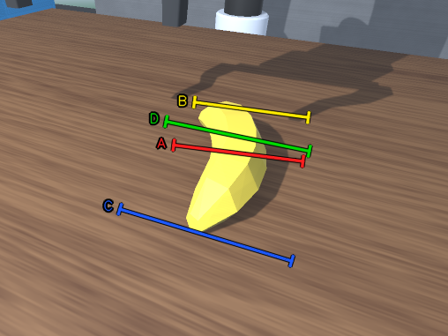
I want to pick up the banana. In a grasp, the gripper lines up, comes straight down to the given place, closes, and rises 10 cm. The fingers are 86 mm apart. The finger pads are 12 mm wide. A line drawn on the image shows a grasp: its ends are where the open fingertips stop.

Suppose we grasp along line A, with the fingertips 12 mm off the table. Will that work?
Yes.
